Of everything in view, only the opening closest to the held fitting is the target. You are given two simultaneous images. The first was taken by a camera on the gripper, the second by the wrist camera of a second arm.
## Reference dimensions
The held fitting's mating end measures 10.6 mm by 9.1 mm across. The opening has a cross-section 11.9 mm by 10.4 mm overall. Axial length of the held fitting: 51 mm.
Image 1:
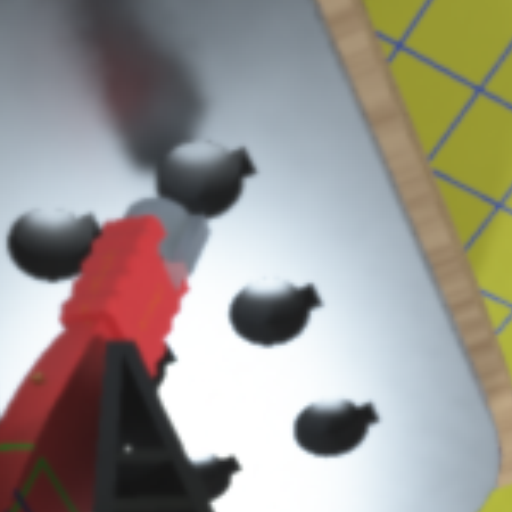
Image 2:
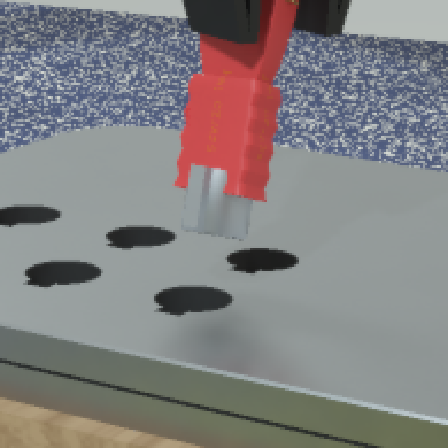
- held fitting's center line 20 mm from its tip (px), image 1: (105, 344)
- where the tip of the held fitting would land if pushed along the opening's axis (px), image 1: (162, 194)
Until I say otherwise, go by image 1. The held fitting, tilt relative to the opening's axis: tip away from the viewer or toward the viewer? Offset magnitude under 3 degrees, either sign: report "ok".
toward
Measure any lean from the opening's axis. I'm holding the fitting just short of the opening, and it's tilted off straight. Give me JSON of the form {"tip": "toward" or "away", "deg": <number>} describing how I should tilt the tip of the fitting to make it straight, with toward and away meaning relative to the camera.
{"tip": "away", "deg": 9.6}
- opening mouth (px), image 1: (199, 182)
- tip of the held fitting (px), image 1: (162, 227)
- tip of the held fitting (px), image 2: (213, 234)
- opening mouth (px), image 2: (193, 298)
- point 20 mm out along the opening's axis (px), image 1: (203, 270)
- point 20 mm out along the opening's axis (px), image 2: (192, 154)
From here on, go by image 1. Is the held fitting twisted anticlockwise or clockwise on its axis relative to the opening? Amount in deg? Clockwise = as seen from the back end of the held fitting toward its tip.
5.3 degrees clockwise
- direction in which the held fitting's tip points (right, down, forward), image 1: [0.28, -0.70, 0.66]
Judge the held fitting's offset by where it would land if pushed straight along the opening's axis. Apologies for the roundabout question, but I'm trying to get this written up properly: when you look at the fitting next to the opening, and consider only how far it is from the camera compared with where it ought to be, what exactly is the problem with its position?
It's too far from the camera
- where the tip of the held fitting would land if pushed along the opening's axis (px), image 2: (213, 289)
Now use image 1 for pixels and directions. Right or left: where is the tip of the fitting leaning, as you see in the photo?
right
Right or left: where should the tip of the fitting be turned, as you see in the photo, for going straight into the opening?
left
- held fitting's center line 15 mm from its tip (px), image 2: (230, 125)
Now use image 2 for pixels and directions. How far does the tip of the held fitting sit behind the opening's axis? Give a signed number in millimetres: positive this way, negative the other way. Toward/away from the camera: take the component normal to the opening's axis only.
3.9
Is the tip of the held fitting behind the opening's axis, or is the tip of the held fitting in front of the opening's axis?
behind
